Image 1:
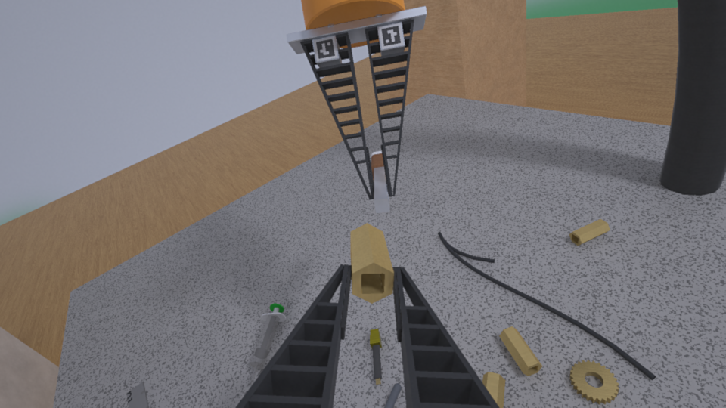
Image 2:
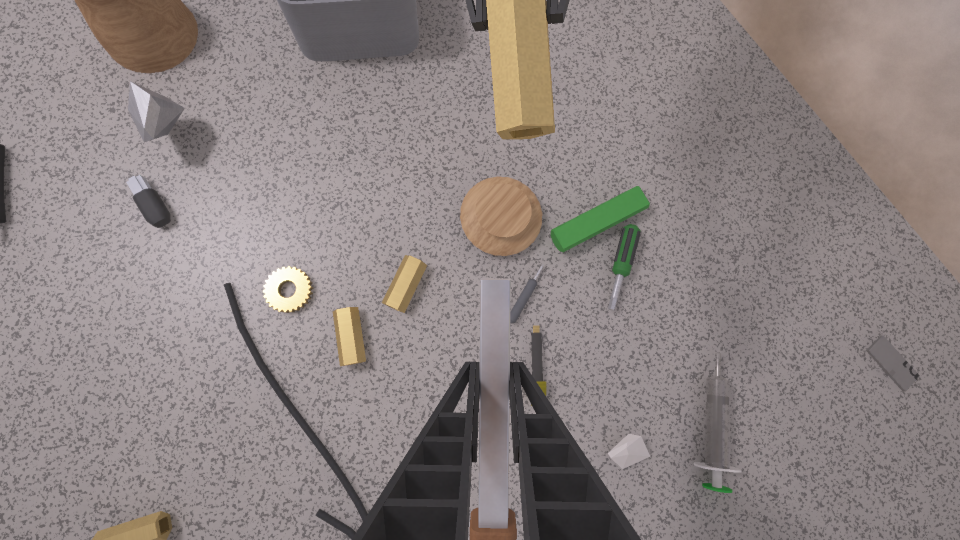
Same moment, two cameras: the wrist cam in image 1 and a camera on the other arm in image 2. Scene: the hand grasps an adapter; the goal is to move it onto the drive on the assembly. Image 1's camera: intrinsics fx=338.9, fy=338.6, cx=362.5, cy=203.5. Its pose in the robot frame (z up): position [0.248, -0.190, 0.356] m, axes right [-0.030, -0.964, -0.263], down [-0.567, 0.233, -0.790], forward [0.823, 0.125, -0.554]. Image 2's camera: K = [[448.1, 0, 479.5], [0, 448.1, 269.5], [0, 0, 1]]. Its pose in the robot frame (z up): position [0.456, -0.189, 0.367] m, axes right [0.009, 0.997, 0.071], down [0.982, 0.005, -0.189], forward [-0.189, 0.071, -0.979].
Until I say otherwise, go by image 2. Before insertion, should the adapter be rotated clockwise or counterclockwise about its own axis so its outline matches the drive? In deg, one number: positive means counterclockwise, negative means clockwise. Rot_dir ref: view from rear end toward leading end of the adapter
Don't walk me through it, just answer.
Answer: +11

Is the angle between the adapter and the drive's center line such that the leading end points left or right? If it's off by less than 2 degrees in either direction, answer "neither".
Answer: Right

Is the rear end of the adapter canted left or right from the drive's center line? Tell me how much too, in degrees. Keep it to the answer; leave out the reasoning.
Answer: 5 degrees left
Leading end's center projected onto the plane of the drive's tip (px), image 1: (368, 207)
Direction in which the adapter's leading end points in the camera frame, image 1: [-0.05, -0.33, 0.94]
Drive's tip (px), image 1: (382, 205)
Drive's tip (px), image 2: (495, 279)
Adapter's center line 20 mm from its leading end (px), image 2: (521, 67)
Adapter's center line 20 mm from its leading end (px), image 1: (369, 257)
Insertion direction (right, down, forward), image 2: [-0.01, 1.00, 0.04]
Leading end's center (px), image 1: (366, 239)
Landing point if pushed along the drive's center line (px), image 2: (524, 279)
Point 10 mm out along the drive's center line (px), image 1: (382, 211)
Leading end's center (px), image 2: (526, 132)
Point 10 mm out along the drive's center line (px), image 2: (495, 247)
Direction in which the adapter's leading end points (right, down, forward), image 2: [0.08, 0.99, 0.07]
